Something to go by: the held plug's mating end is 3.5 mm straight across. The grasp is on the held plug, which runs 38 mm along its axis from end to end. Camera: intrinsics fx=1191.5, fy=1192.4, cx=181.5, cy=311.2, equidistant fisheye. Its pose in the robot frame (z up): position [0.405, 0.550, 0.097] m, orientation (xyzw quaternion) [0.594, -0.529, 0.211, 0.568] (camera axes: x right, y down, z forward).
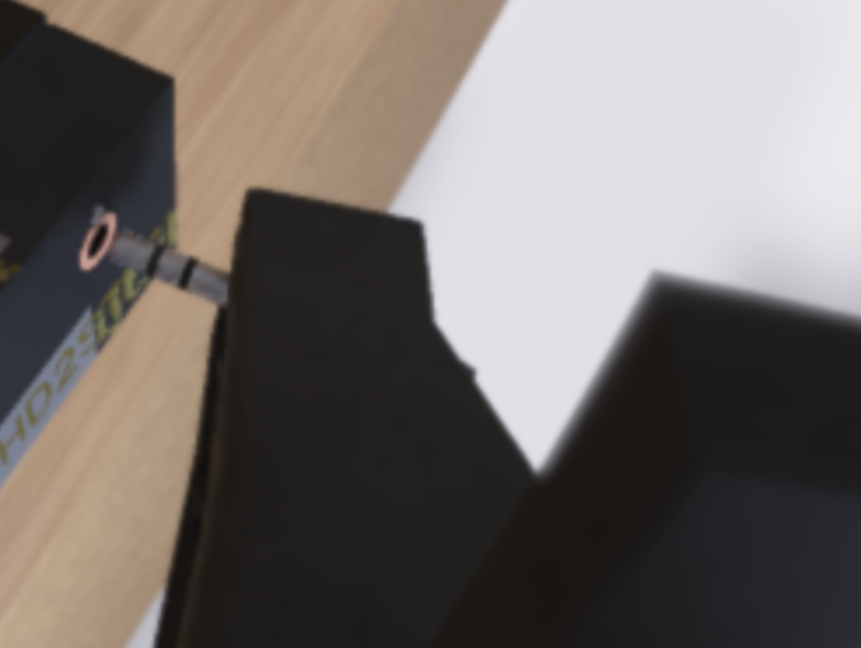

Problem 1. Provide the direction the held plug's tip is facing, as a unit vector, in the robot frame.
[-0.02, 0.20, -0.98]

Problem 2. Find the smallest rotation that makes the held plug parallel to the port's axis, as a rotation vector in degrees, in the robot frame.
[-11, -1, 0]

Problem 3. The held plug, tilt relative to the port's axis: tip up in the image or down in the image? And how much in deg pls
5° down

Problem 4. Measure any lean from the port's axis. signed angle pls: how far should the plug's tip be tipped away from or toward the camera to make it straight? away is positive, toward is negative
+10°

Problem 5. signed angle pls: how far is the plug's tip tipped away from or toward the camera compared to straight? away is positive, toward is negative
-10°

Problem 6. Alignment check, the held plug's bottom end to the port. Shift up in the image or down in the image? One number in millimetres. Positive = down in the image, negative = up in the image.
1

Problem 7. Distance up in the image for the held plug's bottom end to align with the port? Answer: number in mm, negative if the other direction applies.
-1

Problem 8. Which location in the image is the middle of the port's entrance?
x=97, y=241

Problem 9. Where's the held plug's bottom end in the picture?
x=113, y=243

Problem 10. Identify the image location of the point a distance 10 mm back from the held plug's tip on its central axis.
x=205, y=280

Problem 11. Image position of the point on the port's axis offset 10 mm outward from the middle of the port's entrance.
x=181, y=284

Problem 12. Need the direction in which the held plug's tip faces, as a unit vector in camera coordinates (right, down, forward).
[-0.92, -0.38, 0.09]

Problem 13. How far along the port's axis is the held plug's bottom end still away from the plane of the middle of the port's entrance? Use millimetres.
2 mm

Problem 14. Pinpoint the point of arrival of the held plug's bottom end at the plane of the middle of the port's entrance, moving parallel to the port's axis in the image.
x=97, y=235
